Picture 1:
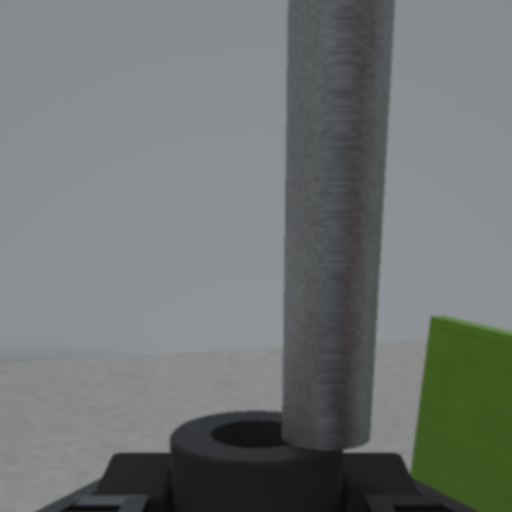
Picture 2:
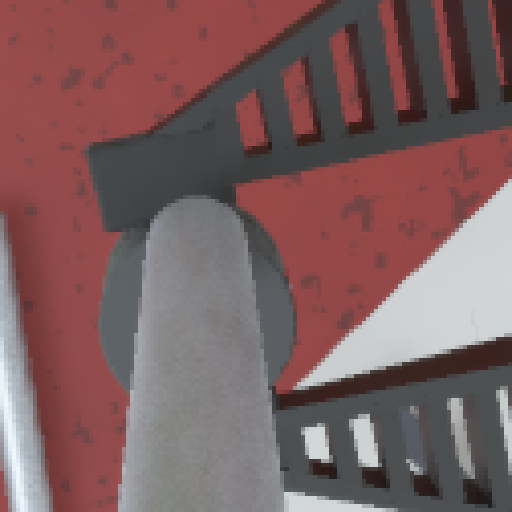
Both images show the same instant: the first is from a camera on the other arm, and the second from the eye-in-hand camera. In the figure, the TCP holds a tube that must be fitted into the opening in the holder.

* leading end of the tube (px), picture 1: [325, 436]
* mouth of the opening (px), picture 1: [256, 433]
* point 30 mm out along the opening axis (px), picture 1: [256, 207]
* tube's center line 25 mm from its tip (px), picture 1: [332, 247]
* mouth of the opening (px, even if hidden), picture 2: [197, 326]
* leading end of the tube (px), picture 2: [197, 247]
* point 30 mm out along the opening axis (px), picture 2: [200, 390]
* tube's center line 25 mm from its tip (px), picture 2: [198, 292]
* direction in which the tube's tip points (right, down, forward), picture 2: [-0.02, -0.37, 0.93]
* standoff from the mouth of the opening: 0.2 mm
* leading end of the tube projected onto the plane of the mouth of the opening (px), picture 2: [197, 246]
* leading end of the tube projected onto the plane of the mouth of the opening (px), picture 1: [325, 437]

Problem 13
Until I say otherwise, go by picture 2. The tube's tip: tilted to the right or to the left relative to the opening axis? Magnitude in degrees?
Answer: 0°

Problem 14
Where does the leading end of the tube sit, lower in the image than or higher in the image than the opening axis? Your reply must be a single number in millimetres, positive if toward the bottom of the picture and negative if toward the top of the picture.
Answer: -9.7

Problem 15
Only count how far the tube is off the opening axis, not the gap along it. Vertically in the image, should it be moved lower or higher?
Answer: Lower

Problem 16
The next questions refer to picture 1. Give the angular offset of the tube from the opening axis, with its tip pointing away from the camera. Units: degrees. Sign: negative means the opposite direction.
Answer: 0
